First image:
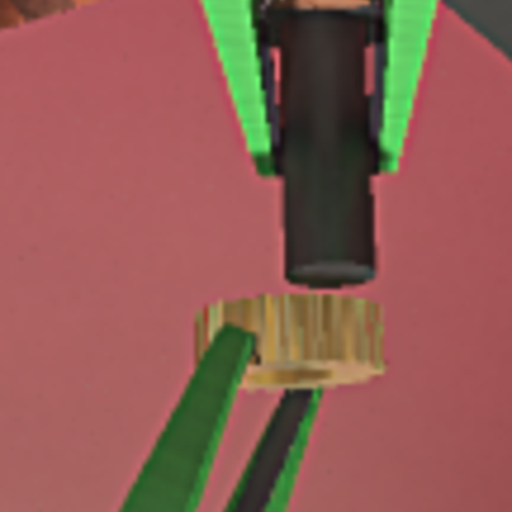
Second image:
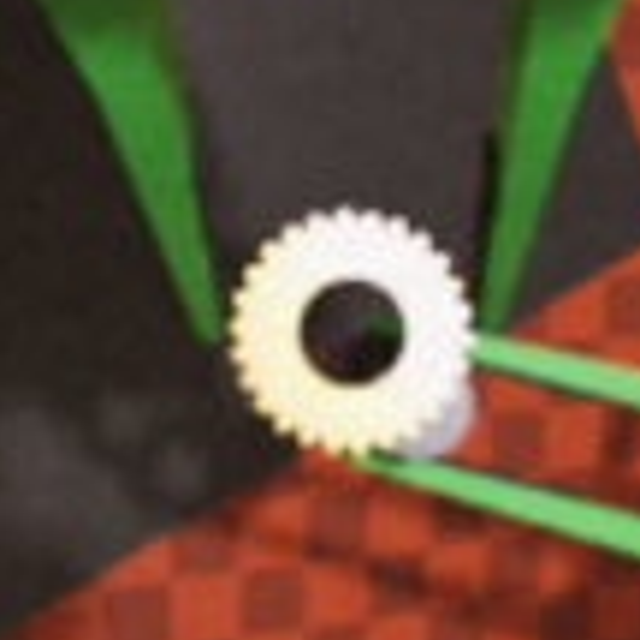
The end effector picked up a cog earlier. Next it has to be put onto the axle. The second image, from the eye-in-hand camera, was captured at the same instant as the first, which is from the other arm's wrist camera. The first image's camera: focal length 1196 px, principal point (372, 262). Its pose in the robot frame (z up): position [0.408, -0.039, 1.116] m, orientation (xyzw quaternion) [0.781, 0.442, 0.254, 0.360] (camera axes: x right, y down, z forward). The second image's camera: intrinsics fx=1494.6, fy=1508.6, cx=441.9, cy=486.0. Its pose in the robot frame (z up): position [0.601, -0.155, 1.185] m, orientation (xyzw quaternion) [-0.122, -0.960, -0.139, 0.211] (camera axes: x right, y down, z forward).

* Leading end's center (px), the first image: (288, 313)
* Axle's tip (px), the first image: (330, 276)
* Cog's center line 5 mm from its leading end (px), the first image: (289, 346)
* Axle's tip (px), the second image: (421, 405)
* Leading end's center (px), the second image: (352, 332)
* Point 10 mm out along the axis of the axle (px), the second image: (429, 410)
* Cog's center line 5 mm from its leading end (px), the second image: (352, 332)
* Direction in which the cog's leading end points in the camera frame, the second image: [-0.06, -0.11, 0.99]
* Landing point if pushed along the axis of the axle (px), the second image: (351, 332)
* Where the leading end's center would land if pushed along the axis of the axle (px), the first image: (287, 298)

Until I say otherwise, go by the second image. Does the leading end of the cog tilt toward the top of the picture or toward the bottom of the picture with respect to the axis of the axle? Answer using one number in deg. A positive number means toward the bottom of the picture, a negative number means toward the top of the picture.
0

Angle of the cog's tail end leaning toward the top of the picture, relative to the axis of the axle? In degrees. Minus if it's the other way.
0

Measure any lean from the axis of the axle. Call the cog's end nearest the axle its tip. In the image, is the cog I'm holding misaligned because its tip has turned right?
Yes

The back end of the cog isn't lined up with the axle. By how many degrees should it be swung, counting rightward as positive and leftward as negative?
+3°

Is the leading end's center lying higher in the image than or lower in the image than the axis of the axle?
Higher

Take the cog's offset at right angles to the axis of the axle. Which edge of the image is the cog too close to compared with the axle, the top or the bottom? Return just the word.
top

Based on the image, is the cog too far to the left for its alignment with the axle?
Yes

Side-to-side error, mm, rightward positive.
-9.0 mm

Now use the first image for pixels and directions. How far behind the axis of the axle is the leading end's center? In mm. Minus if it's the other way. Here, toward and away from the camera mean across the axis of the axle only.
11.3
